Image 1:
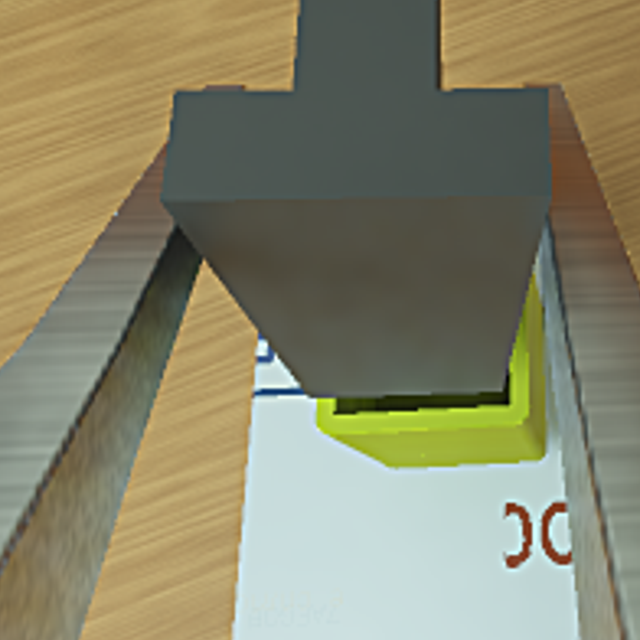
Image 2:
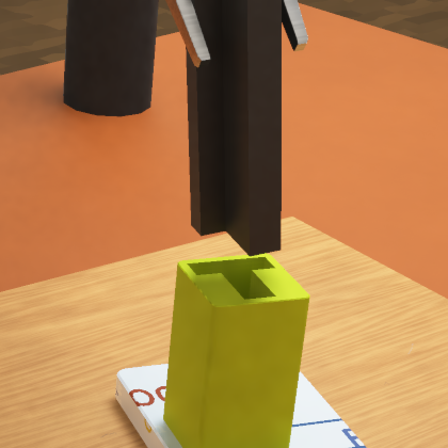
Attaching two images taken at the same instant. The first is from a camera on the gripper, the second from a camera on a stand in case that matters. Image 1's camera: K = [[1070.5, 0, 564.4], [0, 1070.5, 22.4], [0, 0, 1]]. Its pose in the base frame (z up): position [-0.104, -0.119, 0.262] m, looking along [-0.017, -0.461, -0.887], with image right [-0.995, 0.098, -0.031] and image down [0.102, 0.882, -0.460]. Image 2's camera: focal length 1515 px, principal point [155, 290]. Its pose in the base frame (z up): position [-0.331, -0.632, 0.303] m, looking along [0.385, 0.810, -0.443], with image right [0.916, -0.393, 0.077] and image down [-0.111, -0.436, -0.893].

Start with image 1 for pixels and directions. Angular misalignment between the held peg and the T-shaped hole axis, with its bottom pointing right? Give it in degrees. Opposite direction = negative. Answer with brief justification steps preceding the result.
Bottom at [408, 298]
50 mm back along its center line: [395, 213]
If it were straight, that would be at [350, 215]
The difference has a component of 43.8 px right
At about 7.1 px/mm, that's 43.8 / 7.1 = 6.2 mm
Its top leans asin(6.2 / 50) = 7° that way, so its bottom points left
Answer: -7
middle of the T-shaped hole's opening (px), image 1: [423, 320]
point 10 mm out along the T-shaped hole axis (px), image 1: [415, 308]
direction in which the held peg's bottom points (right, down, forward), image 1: [-0.09, 0.47, 0.88]
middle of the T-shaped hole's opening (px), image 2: [242, 278]
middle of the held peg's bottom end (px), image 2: [247, 234]
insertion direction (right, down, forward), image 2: [-0.08, 0.89, 0.44]
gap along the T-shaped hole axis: 18.6 mm
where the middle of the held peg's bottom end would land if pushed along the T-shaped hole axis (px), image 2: [242, 278]
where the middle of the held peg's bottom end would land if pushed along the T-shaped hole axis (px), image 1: [423, 320]

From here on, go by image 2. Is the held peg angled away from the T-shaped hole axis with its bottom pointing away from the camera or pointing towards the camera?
away
